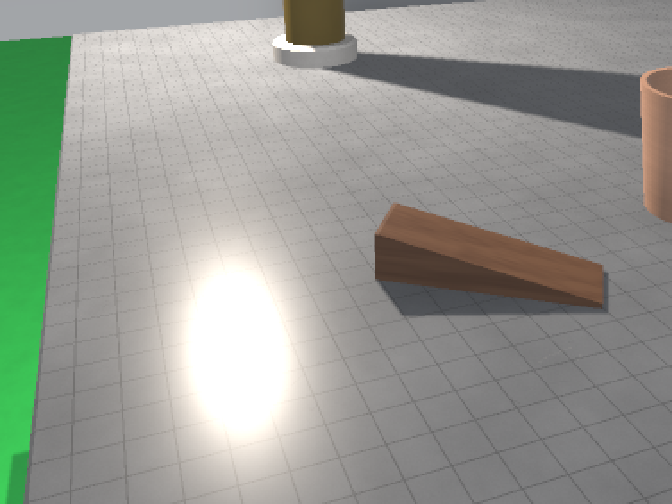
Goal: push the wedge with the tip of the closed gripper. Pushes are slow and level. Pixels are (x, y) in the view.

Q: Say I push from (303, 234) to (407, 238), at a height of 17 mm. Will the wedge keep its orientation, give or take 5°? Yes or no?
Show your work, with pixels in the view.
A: In the view, it goes mostly right.
The center of mass is at (461, 256). Projected to the push's height, it's at (462, 243).
The push's line passes through the center of mass.
Pushing right, through the center of mass, slides it with almost no turn.
Answer: Yes
